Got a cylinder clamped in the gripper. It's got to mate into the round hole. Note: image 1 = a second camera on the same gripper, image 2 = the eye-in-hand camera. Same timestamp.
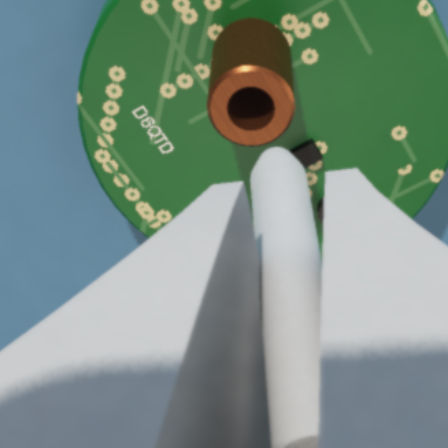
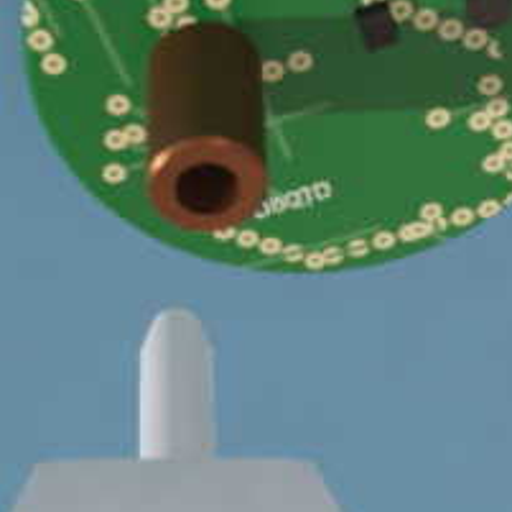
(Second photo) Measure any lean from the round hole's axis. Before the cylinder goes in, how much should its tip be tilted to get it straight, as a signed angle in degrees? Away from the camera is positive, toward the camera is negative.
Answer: -3°

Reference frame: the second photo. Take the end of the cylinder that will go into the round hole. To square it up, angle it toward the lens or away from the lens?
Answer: Toward the lens

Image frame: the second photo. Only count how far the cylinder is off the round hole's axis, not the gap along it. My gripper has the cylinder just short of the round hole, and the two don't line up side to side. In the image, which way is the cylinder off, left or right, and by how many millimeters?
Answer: Left, 2.4 mm

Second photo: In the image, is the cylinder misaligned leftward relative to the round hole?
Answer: Yes

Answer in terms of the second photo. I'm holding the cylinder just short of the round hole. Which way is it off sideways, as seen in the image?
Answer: Left.

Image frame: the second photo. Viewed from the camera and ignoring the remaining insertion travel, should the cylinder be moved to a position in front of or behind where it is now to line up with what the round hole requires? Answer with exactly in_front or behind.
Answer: behind

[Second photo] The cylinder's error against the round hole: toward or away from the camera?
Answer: Toward

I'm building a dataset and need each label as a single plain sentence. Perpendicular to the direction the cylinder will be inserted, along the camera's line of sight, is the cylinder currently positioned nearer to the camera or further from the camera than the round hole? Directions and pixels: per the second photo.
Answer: It is positioned nearer to the camera.
